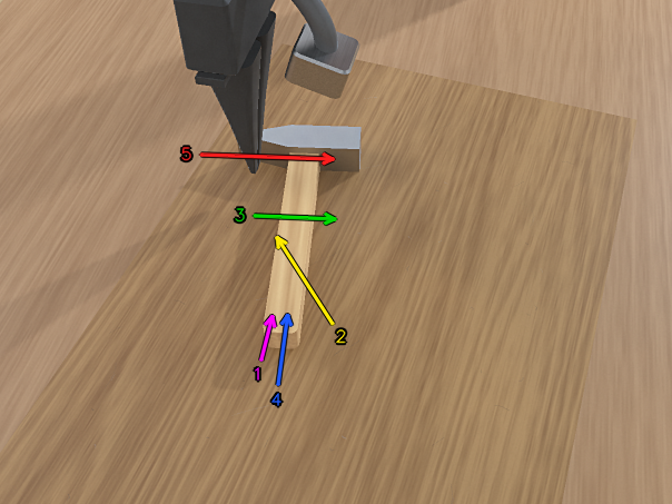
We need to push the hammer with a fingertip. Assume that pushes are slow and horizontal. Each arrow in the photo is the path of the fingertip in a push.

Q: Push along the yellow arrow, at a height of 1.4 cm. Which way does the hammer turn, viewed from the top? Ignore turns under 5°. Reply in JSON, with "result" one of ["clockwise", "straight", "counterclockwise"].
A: {"result": "clockwise"}

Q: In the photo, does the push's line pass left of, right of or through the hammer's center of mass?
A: Left of it

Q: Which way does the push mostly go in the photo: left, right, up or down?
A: up

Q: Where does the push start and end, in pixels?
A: From (332, 323) to (277, 237)
